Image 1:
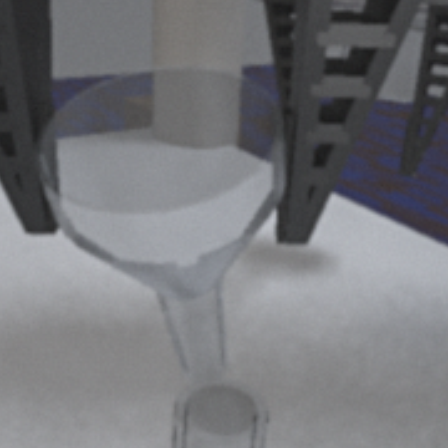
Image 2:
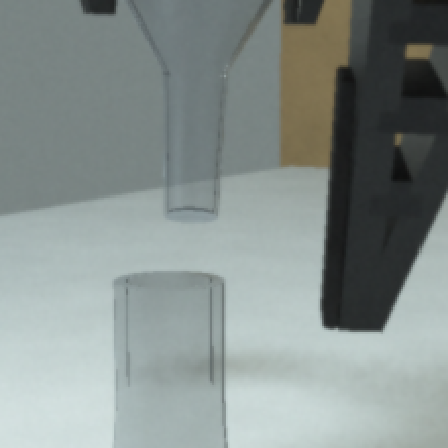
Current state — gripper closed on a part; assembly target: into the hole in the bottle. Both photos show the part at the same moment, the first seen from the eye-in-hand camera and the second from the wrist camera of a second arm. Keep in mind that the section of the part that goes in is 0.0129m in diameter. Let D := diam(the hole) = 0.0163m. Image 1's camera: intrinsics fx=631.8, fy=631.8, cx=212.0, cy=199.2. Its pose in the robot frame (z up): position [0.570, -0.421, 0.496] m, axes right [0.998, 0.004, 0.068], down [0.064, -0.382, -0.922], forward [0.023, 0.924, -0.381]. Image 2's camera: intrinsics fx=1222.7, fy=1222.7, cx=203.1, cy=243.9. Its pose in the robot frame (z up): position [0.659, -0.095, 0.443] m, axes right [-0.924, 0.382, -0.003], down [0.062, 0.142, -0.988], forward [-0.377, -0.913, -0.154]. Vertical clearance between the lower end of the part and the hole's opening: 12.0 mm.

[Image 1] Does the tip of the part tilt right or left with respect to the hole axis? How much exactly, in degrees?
Right, 9°
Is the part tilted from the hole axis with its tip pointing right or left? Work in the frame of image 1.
Right
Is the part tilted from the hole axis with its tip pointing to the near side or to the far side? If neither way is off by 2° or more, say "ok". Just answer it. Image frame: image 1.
Far side
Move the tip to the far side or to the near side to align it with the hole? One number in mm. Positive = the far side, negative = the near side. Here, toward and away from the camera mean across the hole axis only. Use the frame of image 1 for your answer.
+0.3
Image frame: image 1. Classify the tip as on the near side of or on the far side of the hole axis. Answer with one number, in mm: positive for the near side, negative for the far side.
+0.3
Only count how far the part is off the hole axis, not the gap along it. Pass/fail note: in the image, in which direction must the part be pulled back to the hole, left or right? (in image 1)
Right
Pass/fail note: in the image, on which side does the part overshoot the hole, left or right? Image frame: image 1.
Left
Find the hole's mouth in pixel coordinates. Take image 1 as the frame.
(221, 408)
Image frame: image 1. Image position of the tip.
(204, 363)
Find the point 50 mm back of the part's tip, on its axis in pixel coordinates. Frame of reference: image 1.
(170, 188)
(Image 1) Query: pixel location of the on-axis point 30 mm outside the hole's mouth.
(232, 292)
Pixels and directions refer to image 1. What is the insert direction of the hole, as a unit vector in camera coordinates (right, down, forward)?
[-0.07, 0.92, 0.38]
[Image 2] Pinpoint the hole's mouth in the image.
(169, 280)
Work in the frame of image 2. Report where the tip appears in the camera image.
(191, 216)
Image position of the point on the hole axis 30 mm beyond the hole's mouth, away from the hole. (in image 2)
(168, 122)
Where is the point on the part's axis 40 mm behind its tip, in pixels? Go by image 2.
(196, 20)
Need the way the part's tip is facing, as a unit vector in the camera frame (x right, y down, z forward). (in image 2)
[-0.03, 0.98, -0.22]
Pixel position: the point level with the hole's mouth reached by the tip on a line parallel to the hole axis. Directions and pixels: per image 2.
(191, 278)
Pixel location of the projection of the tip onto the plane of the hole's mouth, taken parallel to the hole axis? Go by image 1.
(201, 407)
